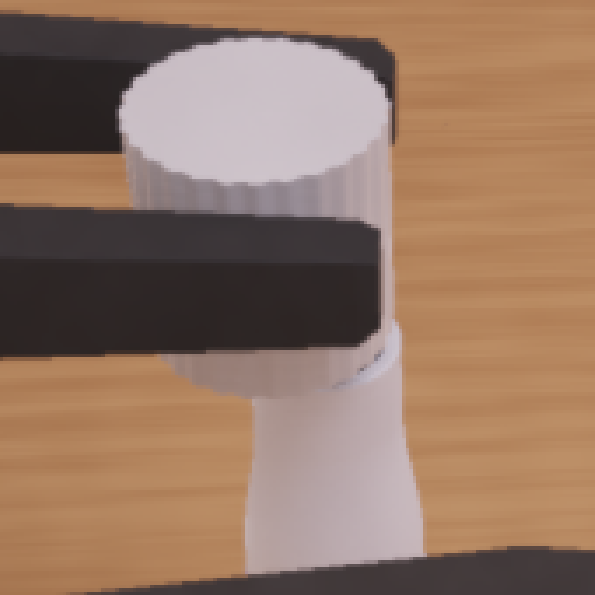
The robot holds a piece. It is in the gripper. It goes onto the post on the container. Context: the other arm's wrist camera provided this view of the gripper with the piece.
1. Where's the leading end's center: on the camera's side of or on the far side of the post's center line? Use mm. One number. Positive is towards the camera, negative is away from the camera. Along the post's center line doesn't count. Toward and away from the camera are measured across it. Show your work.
Leading end at (272, 319), post at (324, 338)
Gap along the axis ≈ 5.7 mm
Pushed straight on, it lands at (276, 366)
Its miss has a component of 25.4 px towards the camera
Scale that way ≈ 6.92 px/mm
Offset = 25.4 / 6.92 = 3.7 mm
So: 3.7
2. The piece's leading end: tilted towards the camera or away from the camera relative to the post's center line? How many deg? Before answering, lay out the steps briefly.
Leading end at (272, 319)
20 mm back along its center line: (257, 132)
If it were straight, that would be at (257, 132)
The difference has a component of 0.0 px towards the camera
At about 6.73 px/mm, that's 0.0 / 6.73 = 0.0 mm
Its upper end leans asin(0.0 / 20) = 0° that way
So: 0°
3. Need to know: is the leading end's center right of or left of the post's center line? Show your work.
Leading end at (272, 319), post at (324, 338)
Gap along the axis ≈ 5.7 mm
Pushed straight on, it lands at (276, 366)
Its miss has a component of 49.5 px left
Scale that way ≈ 10.79 px/mm
Offset = 49.5 / 10.79 = 4.6 mm
So: Left
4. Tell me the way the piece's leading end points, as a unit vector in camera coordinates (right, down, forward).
[-0.06, 0.73, 0.68]
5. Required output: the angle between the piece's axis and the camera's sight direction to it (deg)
51
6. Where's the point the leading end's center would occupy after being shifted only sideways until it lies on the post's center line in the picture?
(321, 291)
